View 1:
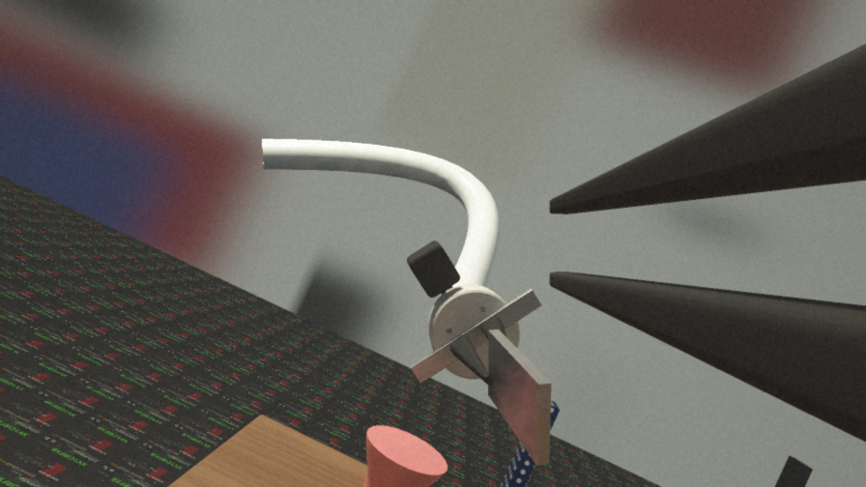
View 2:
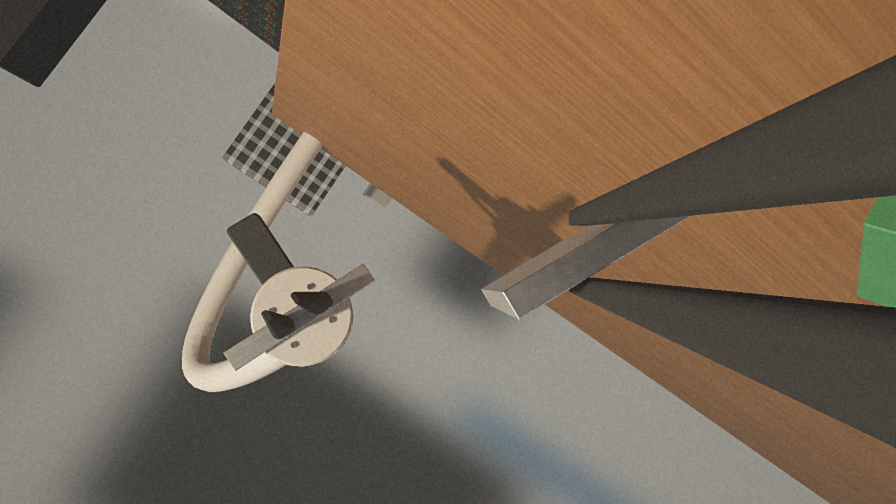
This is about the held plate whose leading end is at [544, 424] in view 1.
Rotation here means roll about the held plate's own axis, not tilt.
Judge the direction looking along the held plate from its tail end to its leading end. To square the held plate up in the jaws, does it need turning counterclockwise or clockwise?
clockwise

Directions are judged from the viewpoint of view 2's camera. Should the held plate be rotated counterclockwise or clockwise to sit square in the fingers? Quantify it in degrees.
31° clockwise
